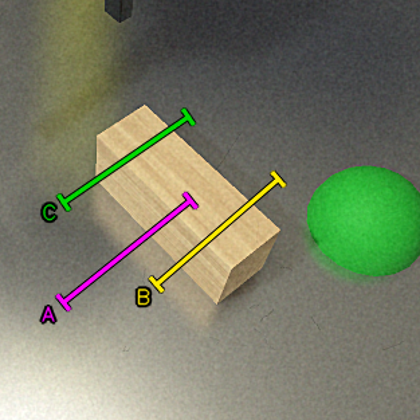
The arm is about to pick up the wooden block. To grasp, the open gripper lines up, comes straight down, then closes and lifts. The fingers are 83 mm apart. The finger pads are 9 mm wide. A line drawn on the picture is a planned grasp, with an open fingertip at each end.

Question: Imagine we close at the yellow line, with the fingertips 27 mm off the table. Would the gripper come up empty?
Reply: No
